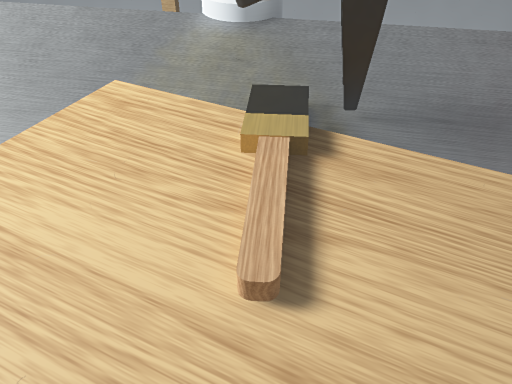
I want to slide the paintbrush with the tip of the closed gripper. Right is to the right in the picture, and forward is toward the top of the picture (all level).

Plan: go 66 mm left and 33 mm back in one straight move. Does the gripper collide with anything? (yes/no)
yes
